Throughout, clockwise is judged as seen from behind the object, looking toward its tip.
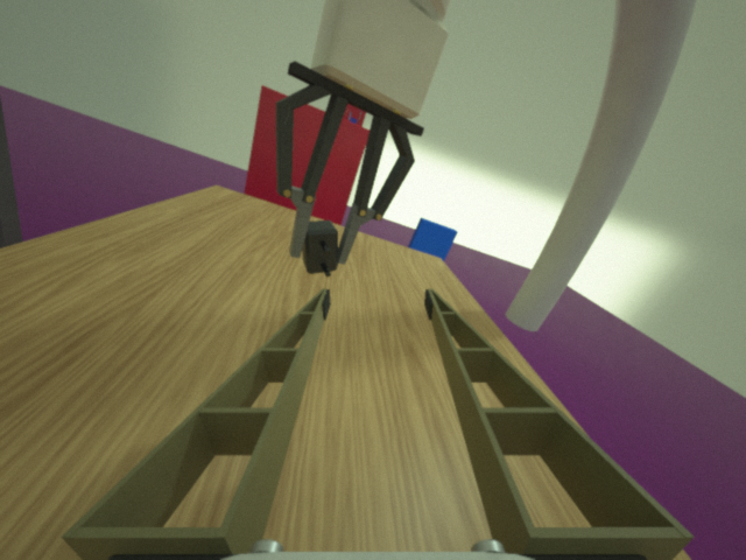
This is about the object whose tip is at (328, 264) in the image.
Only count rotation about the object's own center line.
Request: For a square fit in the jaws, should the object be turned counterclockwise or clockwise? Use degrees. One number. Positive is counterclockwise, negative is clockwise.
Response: 17
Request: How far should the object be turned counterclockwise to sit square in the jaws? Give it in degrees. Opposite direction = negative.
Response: 17
